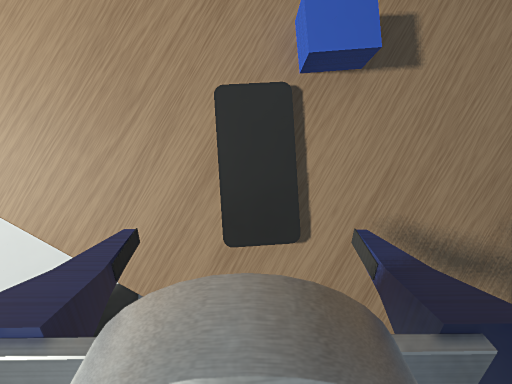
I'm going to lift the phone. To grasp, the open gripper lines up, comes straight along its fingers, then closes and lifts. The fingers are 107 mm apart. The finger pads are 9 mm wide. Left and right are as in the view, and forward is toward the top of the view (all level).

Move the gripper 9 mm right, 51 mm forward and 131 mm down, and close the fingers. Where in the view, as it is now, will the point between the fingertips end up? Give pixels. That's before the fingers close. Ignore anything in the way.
[256, 161]

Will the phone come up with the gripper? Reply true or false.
true
